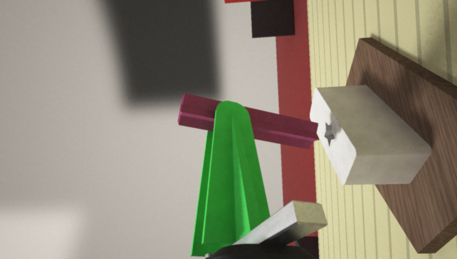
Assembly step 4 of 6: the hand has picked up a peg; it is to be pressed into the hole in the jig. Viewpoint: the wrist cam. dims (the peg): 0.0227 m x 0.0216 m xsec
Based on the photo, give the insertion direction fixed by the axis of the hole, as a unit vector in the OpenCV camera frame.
[1.00, -0.04, -0.07]
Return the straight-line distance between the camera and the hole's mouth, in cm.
20.5 cm
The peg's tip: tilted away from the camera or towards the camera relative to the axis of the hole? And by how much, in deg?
away, 19 deg
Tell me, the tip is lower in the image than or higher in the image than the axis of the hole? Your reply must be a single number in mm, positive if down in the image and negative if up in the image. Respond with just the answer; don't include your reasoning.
1
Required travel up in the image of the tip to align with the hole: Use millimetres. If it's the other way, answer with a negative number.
1
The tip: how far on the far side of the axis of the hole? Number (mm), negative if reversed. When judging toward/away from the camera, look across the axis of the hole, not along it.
-9
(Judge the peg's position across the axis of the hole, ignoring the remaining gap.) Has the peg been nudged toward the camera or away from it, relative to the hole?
Toward it
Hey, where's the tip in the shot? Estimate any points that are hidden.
(312,135)
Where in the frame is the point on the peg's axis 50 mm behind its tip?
(256,123)
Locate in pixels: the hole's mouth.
(328,133)
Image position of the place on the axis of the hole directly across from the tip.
(308,133)
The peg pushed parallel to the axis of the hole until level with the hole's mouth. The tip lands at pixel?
(333,134)
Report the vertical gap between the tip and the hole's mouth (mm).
17 mm
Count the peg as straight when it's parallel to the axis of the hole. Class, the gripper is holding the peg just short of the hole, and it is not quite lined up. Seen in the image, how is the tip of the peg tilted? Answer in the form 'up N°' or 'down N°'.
down 12°
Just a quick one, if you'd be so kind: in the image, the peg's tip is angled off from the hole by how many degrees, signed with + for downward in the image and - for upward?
+12°
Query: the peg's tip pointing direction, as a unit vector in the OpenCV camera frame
[0.95, 0.19, 0.24]
